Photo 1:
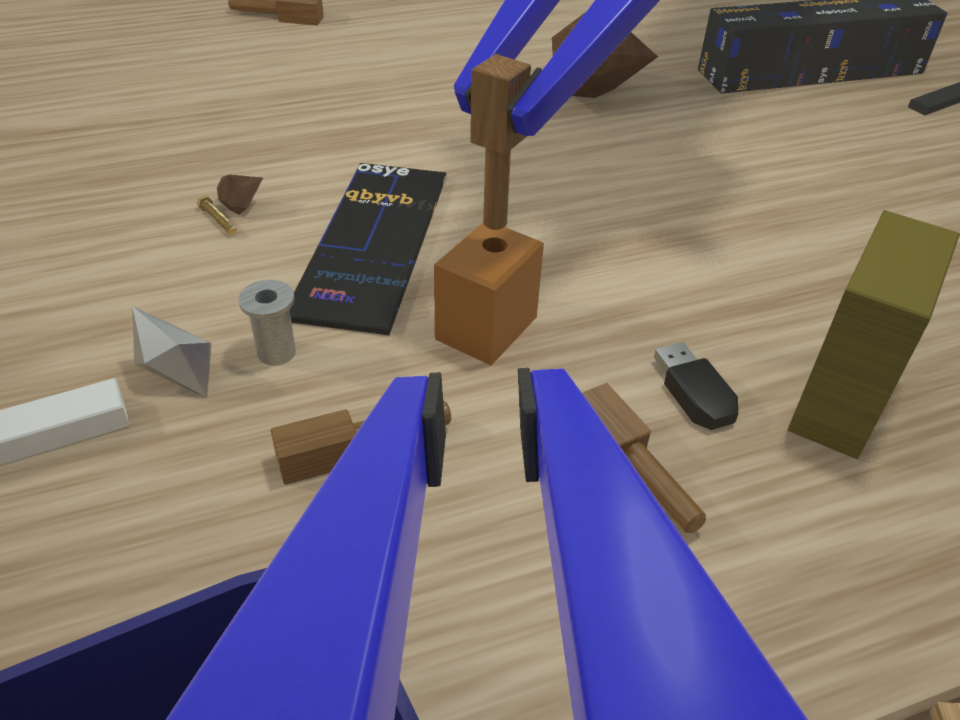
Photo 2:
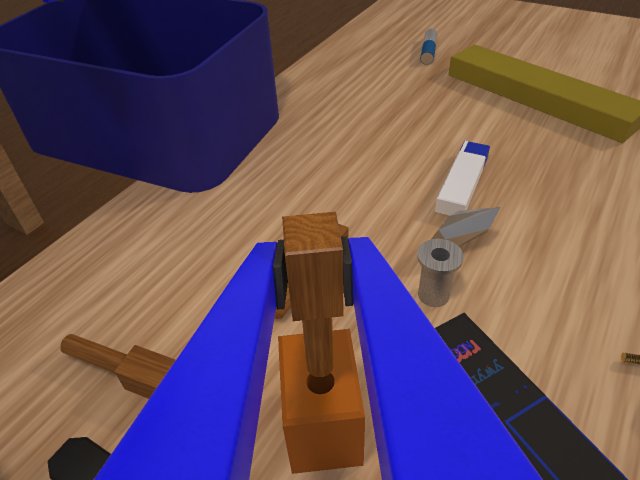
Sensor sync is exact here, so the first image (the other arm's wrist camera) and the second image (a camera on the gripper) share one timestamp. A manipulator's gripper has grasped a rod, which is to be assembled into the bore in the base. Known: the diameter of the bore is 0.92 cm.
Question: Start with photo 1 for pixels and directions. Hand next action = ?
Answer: It's lined up and straight, so push it straight in.

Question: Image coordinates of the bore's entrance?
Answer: (494, 244)

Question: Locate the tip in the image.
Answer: (495, 224)

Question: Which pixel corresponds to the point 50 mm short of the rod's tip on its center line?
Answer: (500, 91)

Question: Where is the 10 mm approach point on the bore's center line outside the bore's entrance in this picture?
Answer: (495, 221)

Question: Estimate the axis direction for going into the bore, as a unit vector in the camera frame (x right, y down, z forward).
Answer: [-0.03, 0.72, 0.69]

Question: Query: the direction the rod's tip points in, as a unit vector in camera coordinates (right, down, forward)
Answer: [-0.02, 0.73, 0.69]

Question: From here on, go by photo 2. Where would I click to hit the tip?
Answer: (320, 366)

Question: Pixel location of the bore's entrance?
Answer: (320, 381)

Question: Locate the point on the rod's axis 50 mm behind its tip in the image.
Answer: (313, 255)

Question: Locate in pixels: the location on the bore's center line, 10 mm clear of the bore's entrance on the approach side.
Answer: (319, 364)

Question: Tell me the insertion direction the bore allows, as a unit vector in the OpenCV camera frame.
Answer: [0.05, 0.72, 0.69]

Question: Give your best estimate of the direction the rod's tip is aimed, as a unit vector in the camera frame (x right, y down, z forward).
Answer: [0.05, 0.72, 0.69]

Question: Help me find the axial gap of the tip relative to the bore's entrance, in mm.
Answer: 8.7 mm

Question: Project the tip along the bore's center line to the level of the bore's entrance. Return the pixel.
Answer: (321, 381)

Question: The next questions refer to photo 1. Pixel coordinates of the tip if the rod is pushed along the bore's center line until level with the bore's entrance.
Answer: (494, 244)
